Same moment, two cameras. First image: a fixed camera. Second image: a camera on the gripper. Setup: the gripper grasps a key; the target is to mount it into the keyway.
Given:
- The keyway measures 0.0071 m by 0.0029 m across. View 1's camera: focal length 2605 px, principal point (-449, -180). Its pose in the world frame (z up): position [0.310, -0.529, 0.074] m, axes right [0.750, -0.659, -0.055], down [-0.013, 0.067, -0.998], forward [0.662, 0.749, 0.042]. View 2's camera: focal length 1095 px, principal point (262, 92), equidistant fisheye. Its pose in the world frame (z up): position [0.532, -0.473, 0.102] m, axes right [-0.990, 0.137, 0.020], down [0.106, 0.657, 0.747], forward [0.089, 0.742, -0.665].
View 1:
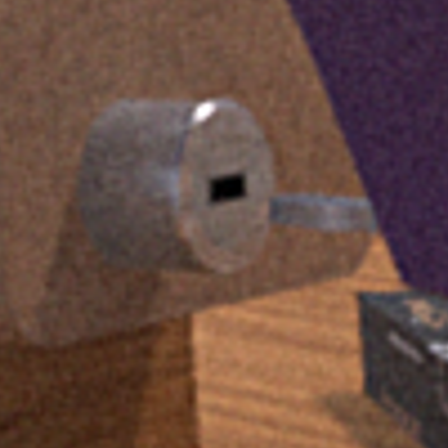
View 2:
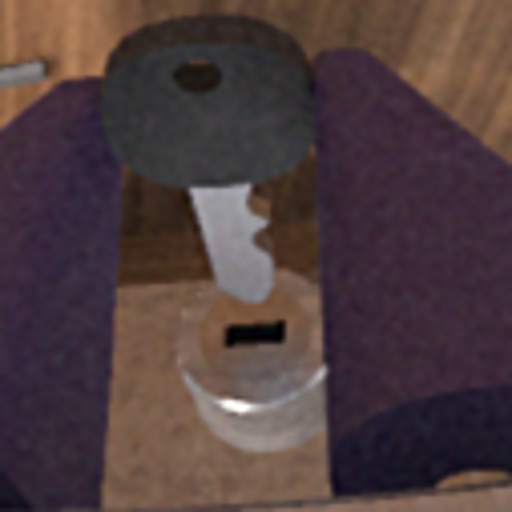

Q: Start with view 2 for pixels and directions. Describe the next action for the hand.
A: Tilt the key's tail end 2 degrees toward the camera, pivoting on its tip. Move the key 1.3 mm left and 1.5 mm toward the camera. Then slide it straight in.
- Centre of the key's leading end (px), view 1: (275, 208)
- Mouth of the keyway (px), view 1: (227, 188)
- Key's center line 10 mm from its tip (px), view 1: (360, 216)
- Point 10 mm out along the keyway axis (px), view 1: (309, 192)
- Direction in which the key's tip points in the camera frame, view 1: [-0.65, 0.03, 0.76]
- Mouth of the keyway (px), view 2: (255, 334)
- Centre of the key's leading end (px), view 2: (254, 291)
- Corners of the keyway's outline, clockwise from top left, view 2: (223, 325), (286, 320), (287, 342), (223, 347)
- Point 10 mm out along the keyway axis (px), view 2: (241, 288)
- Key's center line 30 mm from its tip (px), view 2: (208, 104)
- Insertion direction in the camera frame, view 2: [0.14, 0.66, 0.74]
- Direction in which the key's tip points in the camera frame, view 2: [0.13, 0.69, 0.72]
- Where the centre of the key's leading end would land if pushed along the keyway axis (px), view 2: (262, 320)
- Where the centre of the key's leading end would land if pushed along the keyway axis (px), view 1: (223, 205)
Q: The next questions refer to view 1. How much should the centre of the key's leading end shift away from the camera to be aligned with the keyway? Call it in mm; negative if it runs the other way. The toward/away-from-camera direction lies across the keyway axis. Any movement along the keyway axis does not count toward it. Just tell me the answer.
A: 0.6
